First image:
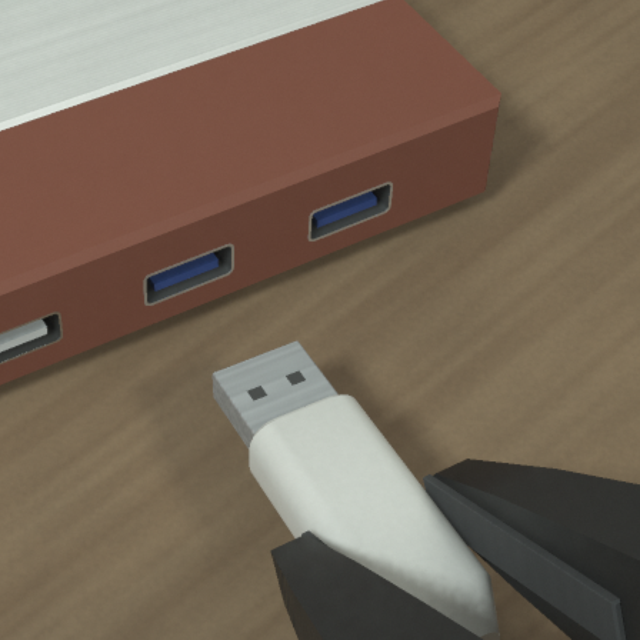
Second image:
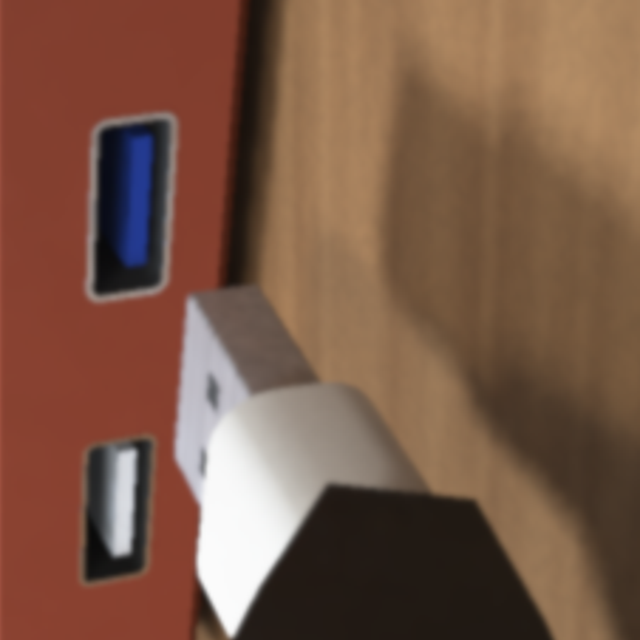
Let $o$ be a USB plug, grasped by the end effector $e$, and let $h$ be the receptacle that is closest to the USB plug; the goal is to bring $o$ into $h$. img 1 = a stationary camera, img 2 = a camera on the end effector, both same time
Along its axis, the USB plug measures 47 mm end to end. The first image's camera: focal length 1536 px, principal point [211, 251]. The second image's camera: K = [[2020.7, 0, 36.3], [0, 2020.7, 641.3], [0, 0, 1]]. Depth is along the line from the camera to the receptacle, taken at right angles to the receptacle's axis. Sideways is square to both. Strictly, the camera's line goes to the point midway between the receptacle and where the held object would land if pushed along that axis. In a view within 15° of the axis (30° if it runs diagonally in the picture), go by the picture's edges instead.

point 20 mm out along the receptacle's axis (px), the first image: [263, 376]
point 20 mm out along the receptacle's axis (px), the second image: [245, 358]
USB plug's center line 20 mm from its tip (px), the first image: [334, 479]
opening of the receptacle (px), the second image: [131, 209]
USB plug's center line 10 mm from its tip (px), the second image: [270, 467]
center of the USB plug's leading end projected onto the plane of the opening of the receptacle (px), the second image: [107, 225]
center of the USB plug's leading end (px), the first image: [255, 367]
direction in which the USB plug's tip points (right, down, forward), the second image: [-0.25, -0.64, 0.72]
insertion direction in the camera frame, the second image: [-0.31, -0.61, 0.73]
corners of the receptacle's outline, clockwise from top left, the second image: [97, 126], [172, 116], [162, 286], [91, 297]

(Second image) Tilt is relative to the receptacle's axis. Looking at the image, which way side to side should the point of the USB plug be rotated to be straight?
Left

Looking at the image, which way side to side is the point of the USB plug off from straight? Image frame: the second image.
Right
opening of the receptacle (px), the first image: [189, 274]
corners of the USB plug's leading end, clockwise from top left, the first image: [211, 372], [297, 338], [297, 363], [212, 397]
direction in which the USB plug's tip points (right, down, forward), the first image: [-0.44, -0.60, 0.67]
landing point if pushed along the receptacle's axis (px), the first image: [182, 268]
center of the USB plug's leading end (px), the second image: [215, 372]

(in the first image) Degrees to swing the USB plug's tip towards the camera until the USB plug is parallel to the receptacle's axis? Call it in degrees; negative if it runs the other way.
4

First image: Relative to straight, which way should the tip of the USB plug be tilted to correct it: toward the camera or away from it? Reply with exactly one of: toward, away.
toward
